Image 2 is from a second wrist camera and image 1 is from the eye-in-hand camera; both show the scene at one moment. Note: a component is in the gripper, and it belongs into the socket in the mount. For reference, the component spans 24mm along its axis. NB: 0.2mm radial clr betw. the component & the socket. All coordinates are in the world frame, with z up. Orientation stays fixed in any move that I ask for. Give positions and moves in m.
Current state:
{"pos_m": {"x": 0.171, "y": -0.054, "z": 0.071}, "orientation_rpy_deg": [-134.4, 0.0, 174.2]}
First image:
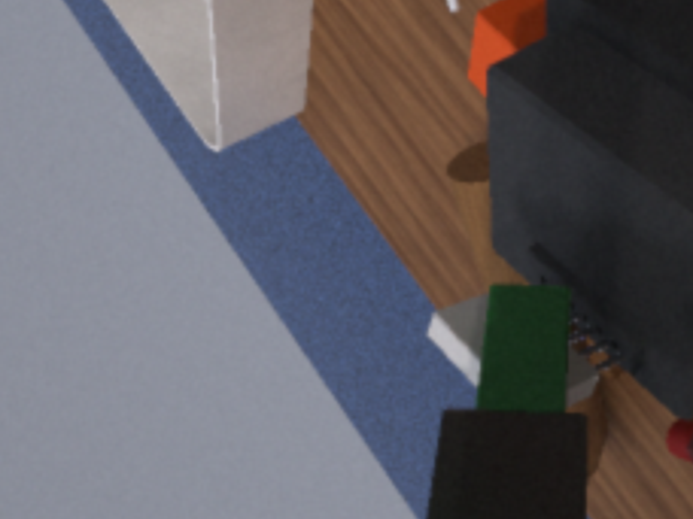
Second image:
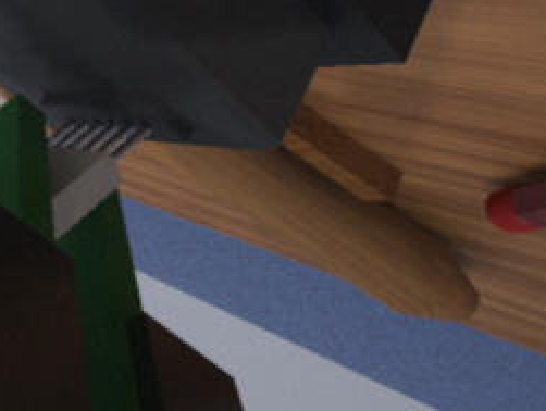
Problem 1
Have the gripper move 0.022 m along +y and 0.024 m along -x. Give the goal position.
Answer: {"x": 0.147, "y": -0.032, "z": 0.071}
